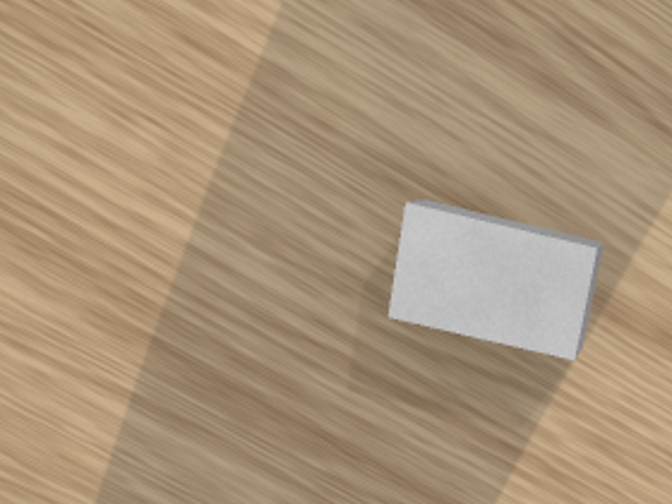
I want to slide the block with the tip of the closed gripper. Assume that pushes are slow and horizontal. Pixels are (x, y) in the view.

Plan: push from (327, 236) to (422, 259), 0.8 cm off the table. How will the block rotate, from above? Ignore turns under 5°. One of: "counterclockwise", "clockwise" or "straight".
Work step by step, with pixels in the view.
In the view, it goes mostly right.
The center of mass is at (498, 279).
The push's line passes through the center of mass.
Pushing right, through the center of mass, slides it with almost no turn.
Answer: straight
